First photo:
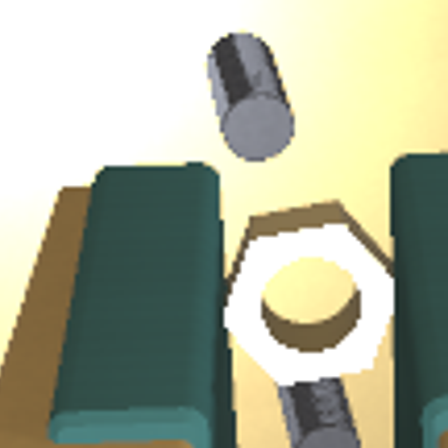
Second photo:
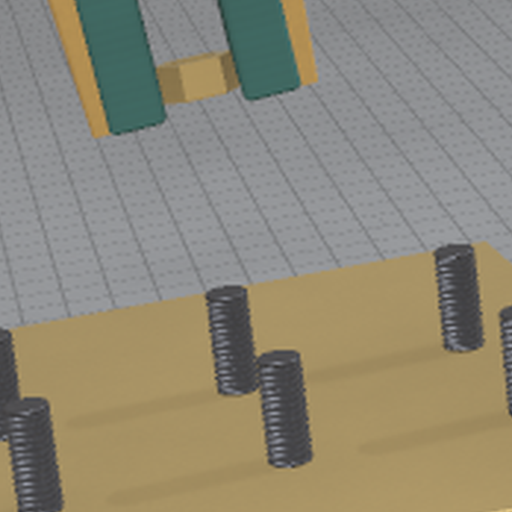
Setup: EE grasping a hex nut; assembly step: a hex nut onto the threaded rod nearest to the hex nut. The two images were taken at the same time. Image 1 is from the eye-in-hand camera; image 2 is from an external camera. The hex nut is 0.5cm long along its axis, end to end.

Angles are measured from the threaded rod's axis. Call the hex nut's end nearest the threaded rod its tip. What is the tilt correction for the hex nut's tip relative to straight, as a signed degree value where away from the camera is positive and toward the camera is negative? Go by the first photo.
-9°
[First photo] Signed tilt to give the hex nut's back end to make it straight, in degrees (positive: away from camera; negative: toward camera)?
+9°
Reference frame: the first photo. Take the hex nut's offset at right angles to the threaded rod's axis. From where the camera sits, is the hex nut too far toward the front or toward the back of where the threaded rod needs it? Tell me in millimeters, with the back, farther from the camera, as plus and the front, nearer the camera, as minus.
-1.3 mm
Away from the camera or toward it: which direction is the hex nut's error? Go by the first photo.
Toward the camera.
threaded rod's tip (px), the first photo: (258, 128)
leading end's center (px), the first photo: (307, 276)
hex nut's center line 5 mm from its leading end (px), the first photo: (311, 304)
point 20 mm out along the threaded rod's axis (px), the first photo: (292, 244)
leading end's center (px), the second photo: (201, 96)
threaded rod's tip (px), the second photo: (226, 291)
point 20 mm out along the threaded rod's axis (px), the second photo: (208, 150)
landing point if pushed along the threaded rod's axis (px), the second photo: (225, 288)
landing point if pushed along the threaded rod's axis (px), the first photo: (258, 112)
